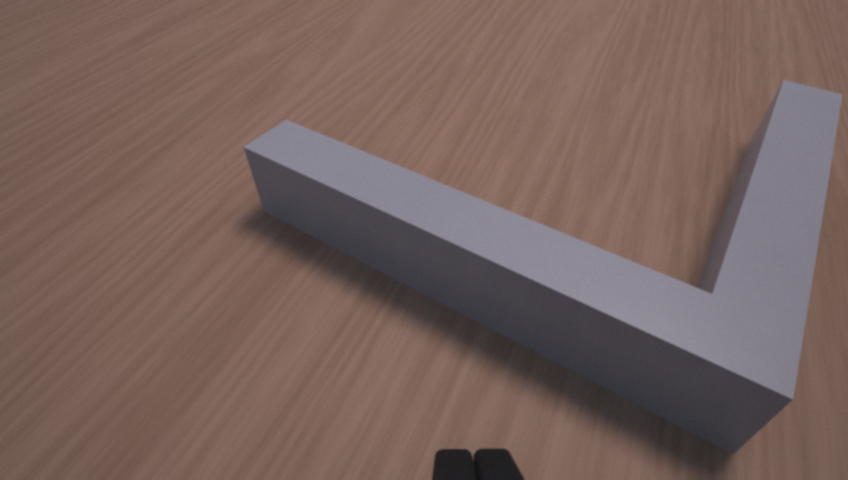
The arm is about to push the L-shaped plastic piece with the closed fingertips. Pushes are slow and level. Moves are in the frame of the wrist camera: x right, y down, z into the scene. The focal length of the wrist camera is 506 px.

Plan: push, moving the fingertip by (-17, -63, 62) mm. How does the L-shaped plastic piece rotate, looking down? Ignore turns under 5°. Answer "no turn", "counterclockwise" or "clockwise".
clockwise
